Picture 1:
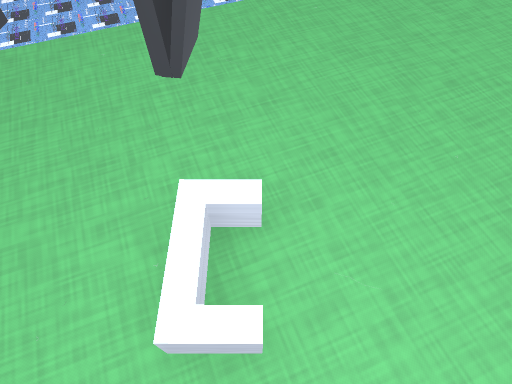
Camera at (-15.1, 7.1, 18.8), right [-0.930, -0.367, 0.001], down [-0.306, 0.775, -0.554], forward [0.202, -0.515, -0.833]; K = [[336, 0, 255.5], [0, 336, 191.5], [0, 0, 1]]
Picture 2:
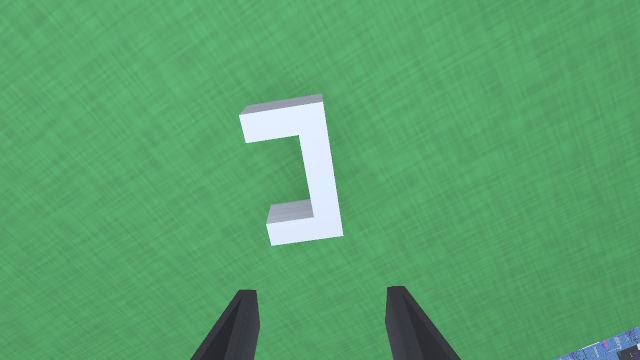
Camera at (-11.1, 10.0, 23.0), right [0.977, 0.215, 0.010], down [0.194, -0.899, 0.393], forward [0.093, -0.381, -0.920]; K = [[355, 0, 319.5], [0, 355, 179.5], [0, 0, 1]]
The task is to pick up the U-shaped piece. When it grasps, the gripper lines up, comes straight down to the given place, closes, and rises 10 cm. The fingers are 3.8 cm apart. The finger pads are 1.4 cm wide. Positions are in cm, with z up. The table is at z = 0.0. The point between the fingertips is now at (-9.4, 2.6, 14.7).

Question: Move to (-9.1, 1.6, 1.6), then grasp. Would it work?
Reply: Yes.

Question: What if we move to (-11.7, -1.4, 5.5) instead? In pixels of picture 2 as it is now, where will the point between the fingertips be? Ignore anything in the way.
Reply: (265, 236)

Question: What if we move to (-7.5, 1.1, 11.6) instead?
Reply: (359, 285)

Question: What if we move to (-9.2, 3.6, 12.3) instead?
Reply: (331, 234)

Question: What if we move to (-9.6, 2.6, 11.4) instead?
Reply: (314, 243)
